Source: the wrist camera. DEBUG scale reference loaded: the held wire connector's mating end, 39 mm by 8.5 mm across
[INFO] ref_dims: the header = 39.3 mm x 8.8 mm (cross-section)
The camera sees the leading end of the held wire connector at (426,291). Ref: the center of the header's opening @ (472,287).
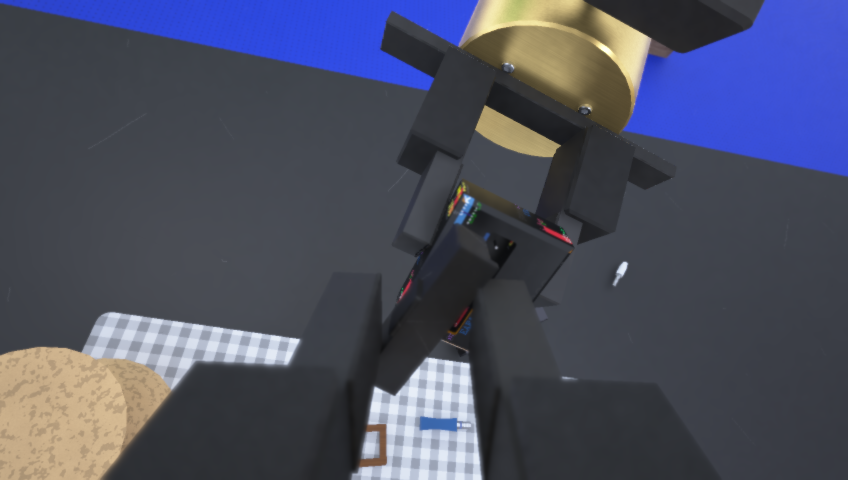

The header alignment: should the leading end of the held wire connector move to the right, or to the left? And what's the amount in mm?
12.8 mm right
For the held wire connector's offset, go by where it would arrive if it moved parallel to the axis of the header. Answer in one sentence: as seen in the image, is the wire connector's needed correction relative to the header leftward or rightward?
Its needed correction is rightward.
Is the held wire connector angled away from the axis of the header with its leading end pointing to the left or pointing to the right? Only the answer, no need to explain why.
left
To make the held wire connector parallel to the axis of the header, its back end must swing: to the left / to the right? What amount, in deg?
2 degrees left
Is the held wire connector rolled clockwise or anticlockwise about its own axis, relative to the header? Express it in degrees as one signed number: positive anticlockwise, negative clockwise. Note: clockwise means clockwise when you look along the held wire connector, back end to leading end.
-6
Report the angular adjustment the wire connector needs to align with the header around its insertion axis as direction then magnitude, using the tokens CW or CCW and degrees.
CCW 6
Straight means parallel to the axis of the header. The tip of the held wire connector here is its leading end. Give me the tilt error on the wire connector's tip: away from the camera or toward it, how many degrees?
Away from the camera, 2°
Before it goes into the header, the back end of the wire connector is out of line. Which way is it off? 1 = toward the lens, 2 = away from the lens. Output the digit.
1
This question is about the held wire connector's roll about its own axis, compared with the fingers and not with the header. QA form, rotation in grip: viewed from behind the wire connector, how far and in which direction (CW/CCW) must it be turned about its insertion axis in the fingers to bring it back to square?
30° CCW
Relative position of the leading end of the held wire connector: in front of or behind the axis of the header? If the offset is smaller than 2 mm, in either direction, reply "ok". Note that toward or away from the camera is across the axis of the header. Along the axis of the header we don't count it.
in front
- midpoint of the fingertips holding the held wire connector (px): (426,313)
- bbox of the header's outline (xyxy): [432, 231, 517, 335]
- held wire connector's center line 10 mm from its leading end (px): (425,315)
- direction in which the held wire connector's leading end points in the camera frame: [0.02, -0.42, 0.91]
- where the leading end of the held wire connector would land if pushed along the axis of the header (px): (430,246)
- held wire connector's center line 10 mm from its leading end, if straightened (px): (423,316)
